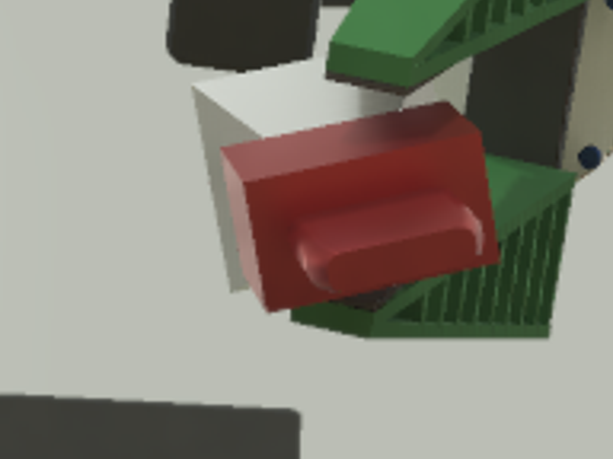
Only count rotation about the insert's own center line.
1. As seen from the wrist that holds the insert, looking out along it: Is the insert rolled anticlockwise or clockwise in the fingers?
Clockwise

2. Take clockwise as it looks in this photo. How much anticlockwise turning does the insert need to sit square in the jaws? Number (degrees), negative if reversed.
-17

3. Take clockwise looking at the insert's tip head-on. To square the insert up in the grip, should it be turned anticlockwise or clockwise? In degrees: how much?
Clockwise, 17°
